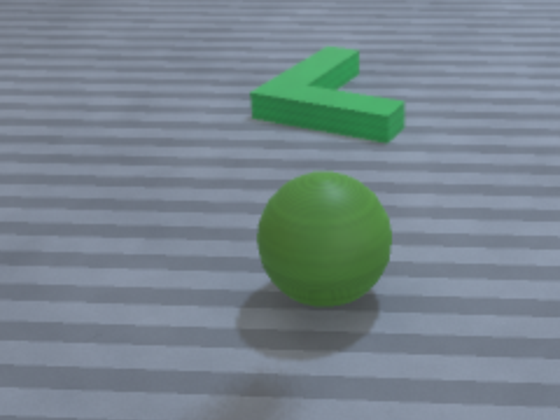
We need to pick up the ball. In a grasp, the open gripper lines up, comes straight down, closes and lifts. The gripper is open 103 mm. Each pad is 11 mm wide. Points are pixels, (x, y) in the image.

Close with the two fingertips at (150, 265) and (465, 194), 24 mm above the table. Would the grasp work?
Yes.
